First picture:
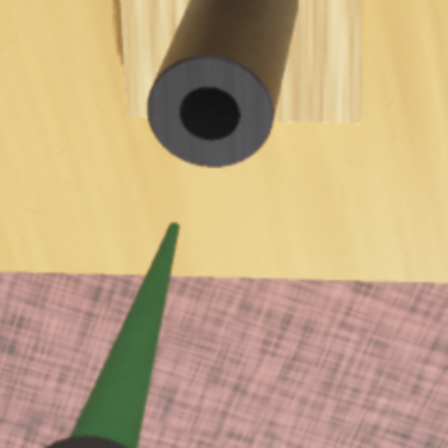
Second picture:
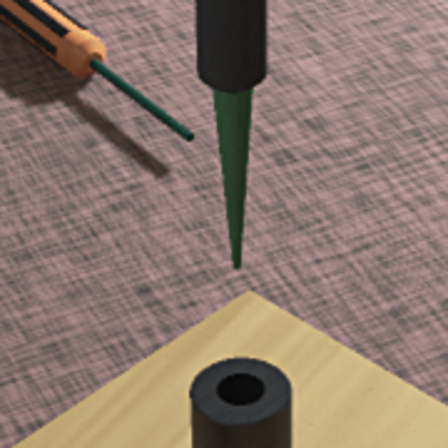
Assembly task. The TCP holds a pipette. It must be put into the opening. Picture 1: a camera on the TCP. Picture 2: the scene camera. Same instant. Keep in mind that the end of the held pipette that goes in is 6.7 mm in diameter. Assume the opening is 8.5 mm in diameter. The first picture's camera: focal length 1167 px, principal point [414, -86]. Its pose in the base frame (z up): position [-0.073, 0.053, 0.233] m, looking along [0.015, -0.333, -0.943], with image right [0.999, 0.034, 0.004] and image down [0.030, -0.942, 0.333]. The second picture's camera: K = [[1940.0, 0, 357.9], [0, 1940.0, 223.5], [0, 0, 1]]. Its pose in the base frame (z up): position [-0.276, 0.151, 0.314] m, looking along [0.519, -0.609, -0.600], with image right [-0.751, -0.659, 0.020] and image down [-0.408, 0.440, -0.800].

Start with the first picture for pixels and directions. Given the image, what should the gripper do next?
It's lined up and straight, so push it straight in.
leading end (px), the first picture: [174, 226]
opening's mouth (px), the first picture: [209, 113]
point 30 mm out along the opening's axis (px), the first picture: [167, 243]
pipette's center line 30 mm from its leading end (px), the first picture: [112, 416]
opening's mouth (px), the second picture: [240, 389]
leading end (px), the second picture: [236, 267]
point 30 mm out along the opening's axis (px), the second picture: [237, 252]
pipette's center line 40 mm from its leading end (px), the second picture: [232, 60]
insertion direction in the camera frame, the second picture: [-0.02, 0.80, 0.60]
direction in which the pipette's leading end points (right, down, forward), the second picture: [-0.02, 0.80, 0.60]
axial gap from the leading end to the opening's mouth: 26.9 mm
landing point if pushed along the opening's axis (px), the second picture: [239, 389]
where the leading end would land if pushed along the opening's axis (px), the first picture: [211, 112]
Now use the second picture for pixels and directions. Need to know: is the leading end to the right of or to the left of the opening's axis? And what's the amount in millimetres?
left, 0.2 mm
